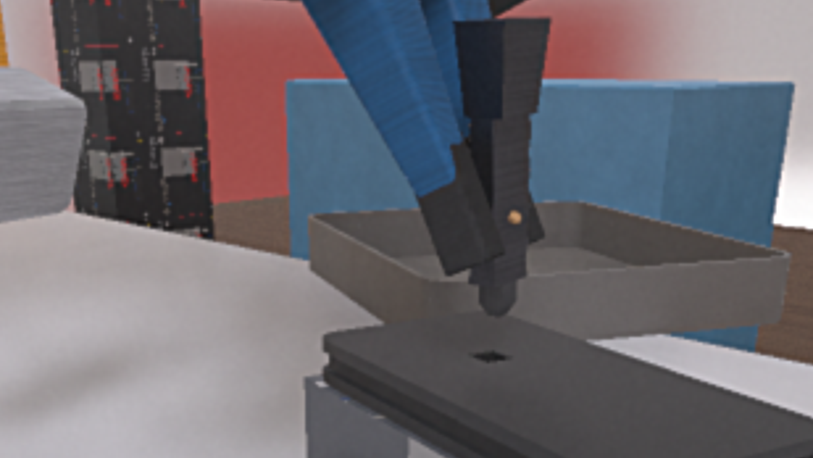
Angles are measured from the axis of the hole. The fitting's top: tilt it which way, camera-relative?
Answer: Away from the camera.
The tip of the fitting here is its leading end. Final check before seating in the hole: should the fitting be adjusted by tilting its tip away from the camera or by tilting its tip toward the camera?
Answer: It should be adjusted by tilting its tip 3° toward the camera.
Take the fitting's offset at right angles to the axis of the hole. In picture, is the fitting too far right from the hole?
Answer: Yes
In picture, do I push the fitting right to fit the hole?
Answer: No
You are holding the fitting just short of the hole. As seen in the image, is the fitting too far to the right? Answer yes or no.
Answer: Yes
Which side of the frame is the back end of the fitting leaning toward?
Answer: Left
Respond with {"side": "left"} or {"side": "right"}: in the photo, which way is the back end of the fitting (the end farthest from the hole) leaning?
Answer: {"side": "left"}
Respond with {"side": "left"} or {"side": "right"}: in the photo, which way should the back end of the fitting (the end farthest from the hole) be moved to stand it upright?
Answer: {"side": "right"}
